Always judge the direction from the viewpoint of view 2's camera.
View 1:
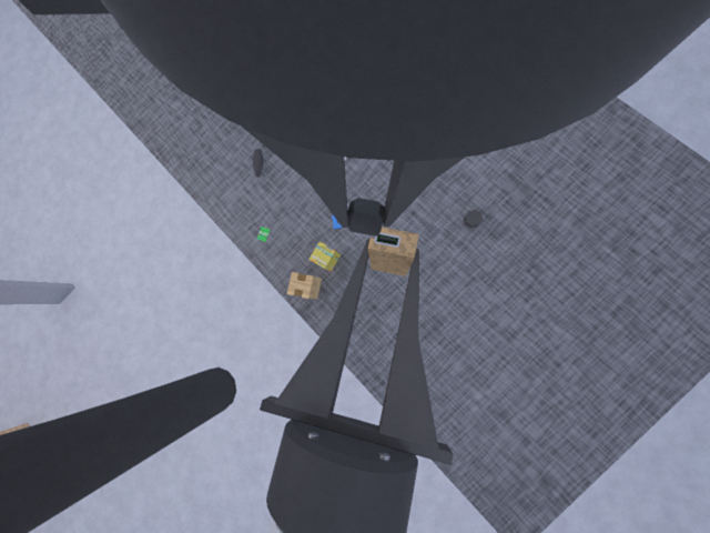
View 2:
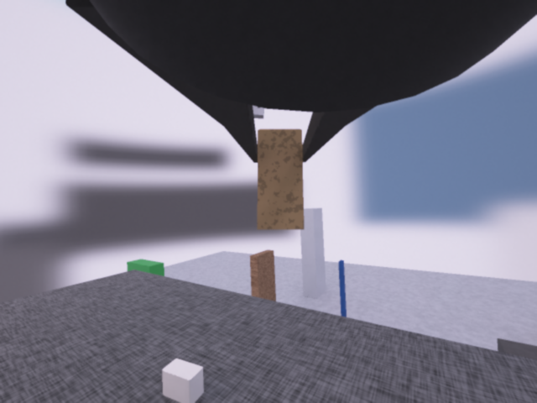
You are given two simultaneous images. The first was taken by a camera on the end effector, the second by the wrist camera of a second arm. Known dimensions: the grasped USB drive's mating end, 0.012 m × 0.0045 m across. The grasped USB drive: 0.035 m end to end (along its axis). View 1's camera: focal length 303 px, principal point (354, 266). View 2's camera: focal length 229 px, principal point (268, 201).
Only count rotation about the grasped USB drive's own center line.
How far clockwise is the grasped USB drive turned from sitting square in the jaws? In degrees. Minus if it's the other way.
-12

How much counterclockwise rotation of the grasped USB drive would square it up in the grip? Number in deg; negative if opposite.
-12
